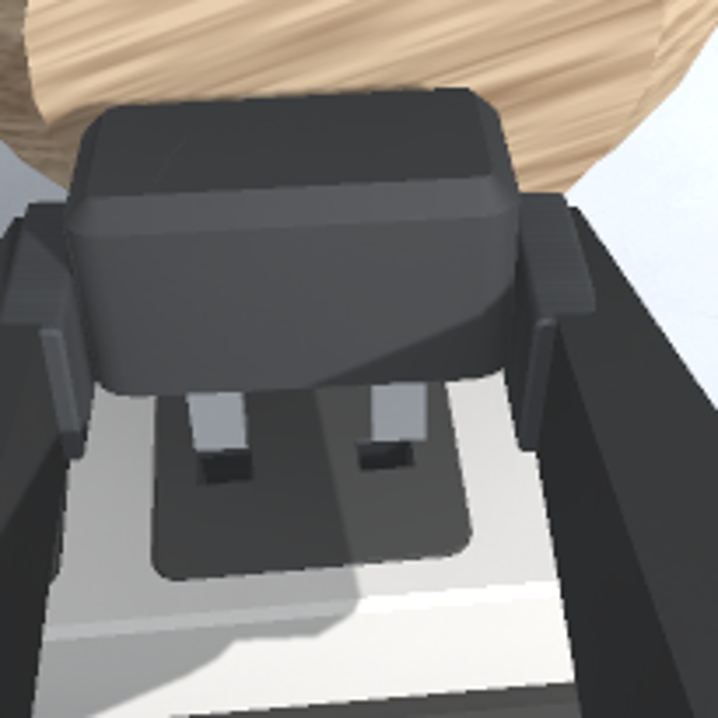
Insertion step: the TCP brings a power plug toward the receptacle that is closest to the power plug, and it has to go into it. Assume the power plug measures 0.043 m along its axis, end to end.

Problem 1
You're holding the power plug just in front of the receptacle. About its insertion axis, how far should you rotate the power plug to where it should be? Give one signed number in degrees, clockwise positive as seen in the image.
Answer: -2.0°
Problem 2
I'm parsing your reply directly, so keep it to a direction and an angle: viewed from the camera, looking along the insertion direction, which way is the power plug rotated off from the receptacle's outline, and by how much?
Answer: clockwise 2.0°
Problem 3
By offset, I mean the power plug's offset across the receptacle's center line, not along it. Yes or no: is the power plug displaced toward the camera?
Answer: Yes
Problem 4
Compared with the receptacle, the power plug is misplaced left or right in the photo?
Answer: Right
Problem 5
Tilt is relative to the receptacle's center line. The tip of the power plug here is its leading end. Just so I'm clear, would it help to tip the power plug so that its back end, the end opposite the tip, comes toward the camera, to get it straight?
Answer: Yes
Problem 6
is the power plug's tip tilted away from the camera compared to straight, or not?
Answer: no
